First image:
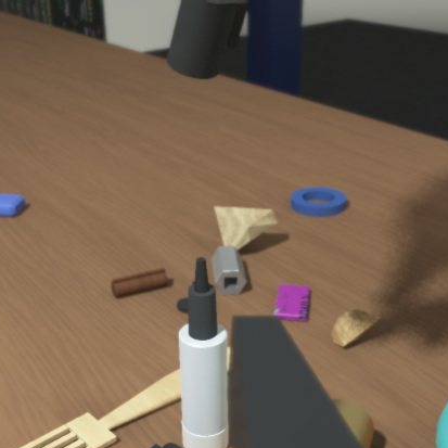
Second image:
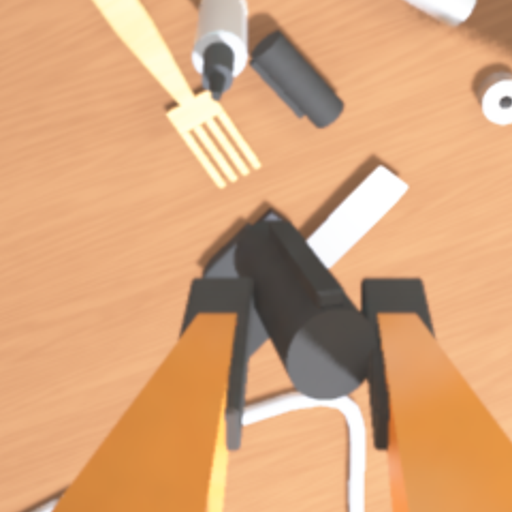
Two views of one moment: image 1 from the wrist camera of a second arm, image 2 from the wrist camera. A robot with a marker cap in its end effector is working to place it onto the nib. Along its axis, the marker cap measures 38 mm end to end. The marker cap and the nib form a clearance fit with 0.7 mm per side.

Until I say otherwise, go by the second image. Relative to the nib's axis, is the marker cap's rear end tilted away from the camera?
No
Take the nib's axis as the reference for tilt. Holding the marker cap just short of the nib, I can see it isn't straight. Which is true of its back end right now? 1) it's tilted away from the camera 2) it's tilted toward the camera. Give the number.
2
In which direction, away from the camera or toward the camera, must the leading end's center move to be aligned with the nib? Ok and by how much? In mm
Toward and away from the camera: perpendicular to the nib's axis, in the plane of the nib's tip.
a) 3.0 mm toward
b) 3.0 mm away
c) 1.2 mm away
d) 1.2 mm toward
a
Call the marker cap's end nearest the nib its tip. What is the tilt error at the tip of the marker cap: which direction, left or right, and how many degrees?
Left, 12.4°
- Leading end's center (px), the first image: (192, 67)
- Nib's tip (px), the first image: (200, 259)
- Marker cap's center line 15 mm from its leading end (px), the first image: (207, 11)
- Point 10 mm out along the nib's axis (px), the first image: (200, 230)
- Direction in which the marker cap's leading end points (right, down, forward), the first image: [-0.23, 0.77, 0.60]
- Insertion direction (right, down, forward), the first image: [0.05, 0.89, 0.45]
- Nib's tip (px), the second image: (215, 96)
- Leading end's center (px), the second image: (268, 254)
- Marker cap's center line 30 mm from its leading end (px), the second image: (316, 329)
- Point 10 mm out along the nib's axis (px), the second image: (214, 113)
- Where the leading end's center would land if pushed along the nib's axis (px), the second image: (261, 107)
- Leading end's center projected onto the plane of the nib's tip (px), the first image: (198, 278)
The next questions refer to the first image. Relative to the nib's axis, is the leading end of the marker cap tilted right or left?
Left
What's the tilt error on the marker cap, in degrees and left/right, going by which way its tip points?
15.9° left
